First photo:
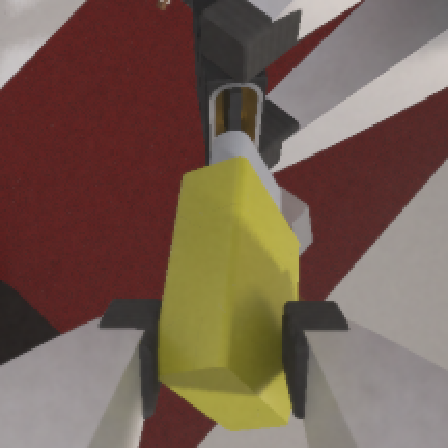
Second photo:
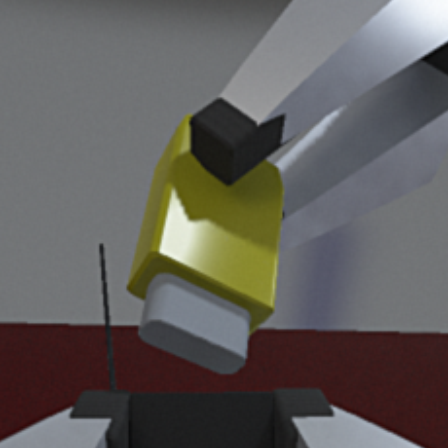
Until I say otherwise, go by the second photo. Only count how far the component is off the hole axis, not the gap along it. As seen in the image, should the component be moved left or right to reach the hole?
Right
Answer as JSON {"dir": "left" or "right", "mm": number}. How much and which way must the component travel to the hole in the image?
{"dir": "right", "mm": 1.5}
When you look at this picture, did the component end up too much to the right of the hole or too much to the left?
left
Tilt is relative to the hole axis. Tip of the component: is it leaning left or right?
Left.
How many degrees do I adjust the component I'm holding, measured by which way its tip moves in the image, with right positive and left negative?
7°
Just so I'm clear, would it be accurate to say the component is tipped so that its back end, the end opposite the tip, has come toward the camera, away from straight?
No
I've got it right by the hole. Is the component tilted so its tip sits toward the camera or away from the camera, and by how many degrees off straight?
Tip toward the camera, 13°
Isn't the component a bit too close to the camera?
Yes
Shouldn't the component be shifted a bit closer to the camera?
No
